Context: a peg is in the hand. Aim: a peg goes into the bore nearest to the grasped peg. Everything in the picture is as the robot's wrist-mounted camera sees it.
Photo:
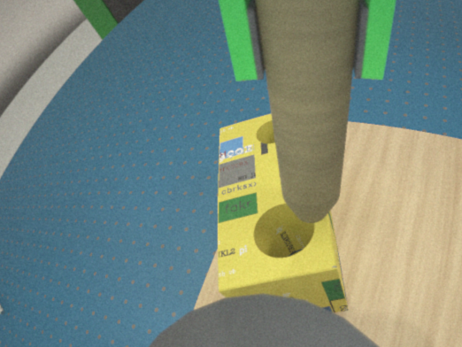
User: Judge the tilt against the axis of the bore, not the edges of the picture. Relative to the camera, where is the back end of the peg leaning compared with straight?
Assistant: Toward the camera
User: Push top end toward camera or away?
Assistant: away
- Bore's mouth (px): (283, 229)
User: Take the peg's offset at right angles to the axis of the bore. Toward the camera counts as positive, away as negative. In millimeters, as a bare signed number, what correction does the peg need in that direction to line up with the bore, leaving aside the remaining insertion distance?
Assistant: 2.4
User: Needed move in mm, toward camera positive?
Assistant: 2.4 mm
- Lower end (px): (311, 209)
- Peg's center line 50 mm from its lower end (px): (310, 118)
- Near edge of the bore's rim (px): (293, 255)
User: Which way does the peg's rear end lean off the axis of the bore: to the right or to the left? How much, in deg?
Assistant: Right, 10°
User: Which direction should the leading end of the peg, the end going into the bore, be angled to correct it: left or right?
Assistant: right
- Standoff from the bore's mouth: 2.3 mm
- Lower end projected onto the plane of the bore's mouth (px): (312, 212)
